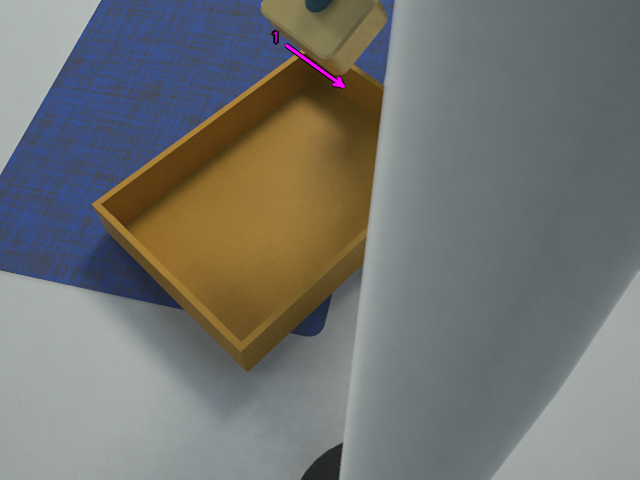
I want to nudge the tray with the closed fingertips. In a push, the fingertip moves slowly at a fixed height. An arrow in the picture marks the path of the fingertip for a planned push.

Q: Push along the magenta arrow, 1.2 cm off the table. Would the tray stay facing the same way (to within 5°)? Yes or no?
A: No
